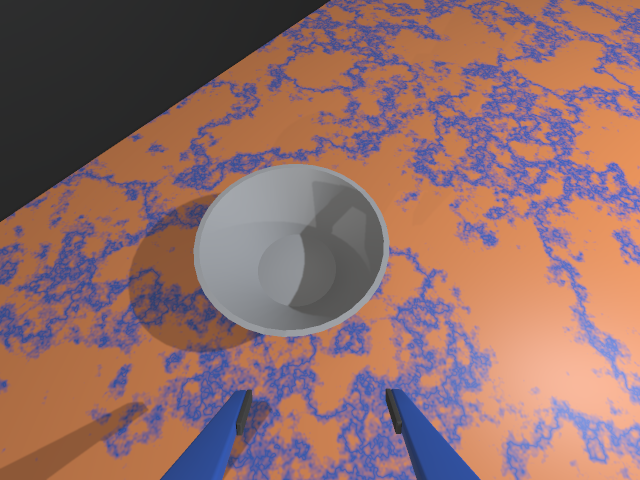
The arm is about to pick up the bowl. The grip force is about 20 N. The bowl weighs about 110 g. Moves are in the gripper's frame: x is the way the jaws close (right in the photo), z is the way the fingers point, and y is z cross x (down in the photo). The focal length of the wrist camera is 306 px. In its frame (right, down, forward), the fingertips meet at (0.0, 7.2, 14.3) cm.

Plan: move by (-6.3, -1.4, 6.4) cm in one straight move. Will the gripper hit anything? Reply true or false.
true

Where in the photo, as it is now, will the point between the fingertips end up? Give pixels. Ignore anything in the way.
(223, 309)

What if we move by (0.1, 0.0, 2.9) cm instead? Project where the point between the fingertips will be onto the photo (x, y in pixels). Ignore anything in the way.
(319, 358)
